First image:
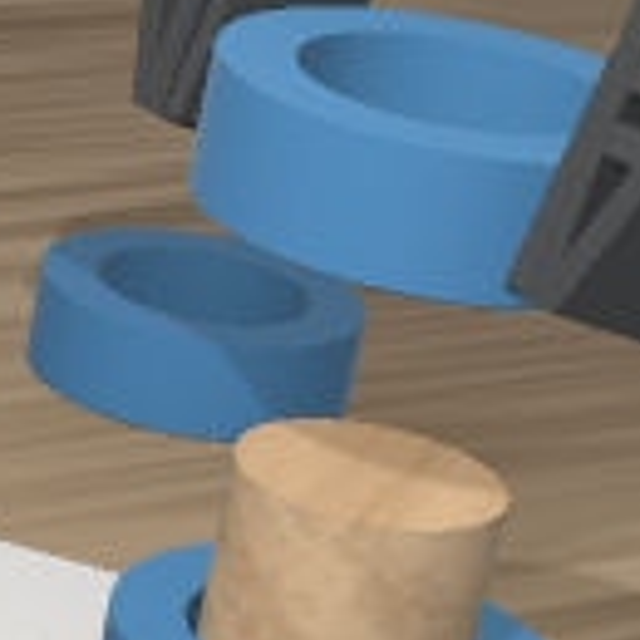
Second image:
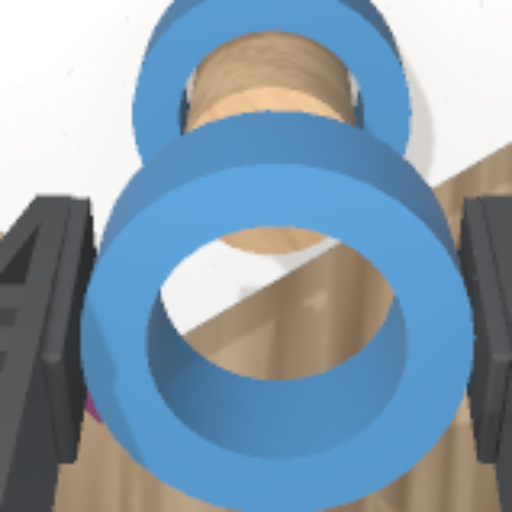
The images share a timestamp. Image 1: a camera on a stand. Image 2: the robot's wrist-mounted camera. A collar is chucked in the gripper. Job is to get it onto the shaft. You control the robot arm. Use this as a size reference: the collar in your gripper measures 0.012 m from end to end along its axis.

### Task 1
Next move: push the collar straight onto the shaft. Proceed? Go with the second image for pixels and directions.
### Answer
Yes. It's lined up and straight, so slide it straight on.
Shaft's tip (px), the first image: (371, 473)
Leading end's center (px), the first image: (423, 223)
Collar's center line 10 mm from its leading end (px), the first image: (450, 103)
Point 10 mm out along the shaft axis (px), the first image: (396, 360)
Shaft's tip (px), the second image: (270, 172)
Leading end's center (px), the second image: (277, 275)
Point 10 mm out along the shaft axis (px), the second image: (270, 214)
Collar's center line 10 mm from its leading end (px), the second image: (276, 334)
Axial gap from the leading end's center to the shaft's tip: 21.4 mm
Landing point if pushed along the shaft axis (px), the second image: (277, 176)
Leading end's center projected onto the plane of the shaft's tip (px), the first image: (368, 468)
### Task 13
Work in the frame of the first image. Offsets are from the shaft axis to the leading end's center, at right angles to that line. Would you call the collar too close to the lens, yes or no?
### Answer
No
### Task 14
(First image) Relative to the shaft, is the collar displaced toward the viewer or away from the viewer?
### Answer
Away from the viewer
